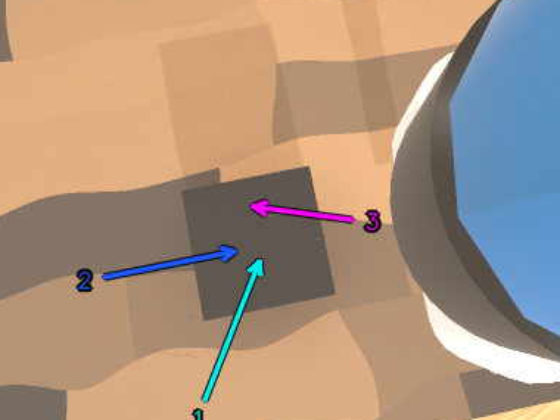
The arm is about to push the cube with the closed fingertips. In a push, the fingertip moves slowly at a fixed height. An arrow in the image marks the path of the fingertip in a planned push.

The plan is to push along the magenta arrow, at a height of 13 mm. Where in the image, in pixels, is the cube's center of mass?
(262, 247)

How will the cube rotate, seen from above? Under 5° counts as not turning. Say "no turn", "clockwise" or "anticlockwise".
anticlockwise
